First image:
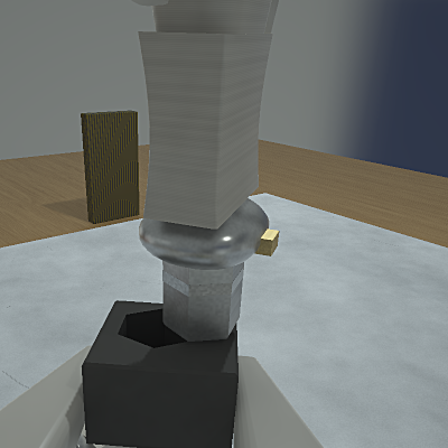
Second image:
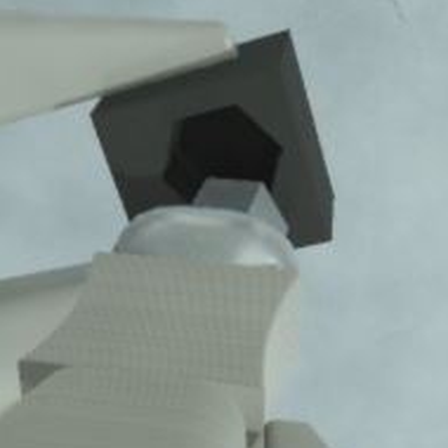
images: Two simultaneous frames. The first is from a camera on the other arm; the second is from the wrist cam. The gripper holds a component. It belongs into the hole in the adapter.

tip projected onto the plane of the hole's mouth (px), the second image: (236, 217)
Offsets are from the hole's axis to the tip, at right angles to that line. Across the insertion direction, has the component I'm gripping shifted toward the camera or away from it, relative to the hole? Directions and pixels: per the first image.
It has shifted toward the camera.
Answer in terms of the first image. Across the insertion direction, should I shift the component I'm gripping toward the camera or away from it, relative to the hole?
I should shift it away from the camera.
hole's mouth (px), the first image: (160, 326)
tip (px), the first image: (201, 322)
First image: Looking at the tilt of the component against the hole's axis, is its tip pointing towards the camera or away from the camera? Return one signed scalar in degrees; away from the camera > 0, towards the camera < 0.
5
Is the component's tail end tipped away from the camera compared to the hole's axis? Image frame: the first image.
no
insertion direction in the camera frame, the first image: [-0.04, 0.90, 0.43]
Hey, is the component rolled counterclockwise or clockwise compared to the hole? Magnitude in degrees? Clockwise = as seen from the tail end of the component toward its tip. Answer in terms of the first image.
clockwise, 17°
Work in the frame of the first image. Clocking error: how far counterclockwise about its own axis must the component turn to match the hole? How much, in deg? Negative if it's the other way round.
17
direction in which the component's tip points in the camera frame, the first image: [-0.02, 0.86, 0.51]
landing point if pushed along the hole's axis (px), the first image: (201, 329)
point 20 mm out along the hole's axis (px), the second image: (206, 209)
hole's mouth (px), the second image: (221, 163)
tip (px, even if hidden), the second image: (235, 221)
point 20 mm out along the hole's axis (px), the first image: (161, 248)
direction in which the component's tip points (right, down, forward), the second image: [0.26, -0.48, 0.83]
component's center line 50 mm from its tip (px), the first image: (210, 100)
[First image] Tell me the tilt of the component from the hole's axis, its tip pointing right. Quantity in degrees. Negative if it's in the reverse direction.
1
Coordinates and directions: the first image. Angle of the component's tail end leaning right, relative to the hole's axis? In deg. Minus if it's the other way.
-1
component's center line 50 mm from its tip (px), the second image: (162, 375)
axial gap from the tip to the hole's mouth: 1.9 mm
